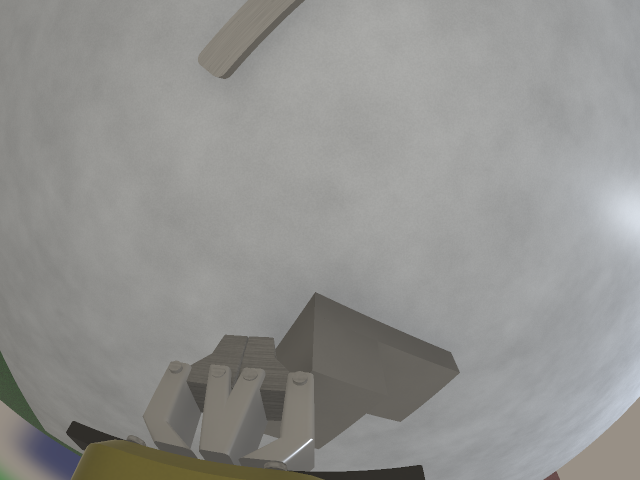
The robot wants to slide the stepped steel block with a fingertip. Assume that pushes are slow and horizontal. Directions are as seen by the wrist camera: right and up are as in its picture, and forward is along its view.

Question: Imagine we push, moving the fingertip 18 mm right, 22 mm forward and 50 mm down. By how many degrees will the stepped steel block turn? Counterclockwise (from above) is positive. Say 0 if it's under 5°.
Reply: 26

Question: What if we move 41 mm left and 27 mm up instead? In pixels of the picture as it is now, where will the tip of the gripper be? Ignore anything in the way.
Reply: (152, 279)

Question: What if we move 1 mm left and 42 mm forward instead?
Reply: (267, 324)

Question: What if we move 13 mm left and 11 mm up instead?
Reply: (218, 324)
